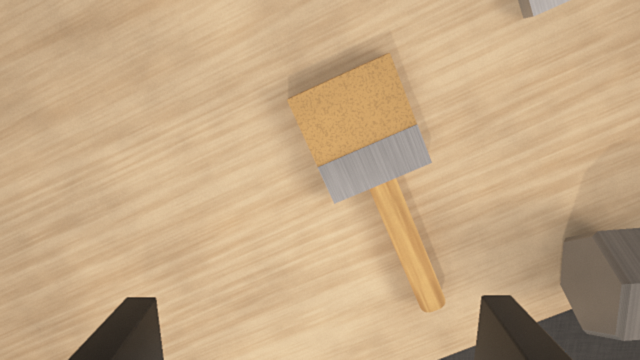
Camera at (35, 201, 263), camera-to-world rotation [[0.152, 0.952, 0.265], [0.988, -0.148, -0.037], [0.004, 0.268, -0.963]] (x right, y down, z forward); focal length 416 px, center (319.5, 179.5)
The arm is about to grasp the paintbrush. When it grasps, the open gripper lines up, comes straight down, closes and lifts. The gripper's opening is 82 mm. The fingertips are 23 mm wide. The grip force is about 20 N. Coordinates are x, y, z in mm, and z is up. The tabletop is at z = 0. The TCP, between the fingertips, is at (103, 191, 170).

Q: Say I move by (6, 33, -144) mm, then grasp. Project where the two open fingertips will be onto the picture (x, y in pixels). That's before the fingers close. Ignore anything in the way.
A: (305, 185) and (443, 185)

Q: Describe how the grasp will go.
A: The fingers miss it, and close on air.

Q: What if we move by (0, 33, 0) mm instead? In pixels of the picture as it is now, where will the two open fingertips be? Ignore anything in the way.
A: (287, 319) and (606, 317)

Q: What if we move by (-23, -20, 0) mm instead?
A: (57, 270) and (389, 268)

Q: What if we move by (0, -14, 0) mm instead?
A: (107, 342) and (421, 341)

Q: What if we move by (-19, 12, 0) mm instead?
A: (187, 263) and (520, 262)
